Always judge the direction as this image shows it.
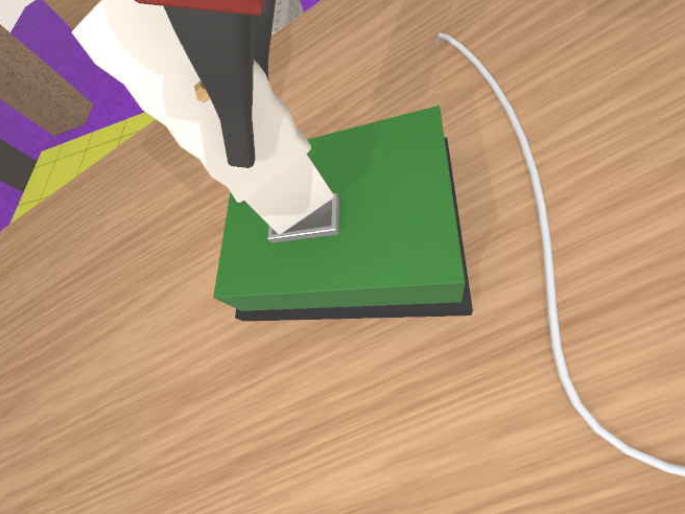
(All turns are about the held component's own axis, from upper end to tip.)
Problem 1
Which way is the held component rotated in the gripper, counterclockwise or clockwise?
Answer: counterclockwise
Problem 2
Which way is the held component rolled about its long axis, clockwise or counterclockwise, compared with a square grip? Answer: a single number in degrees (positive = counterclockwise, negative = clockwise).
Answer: +27
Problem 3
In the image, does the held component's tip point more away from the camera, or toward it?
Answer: away
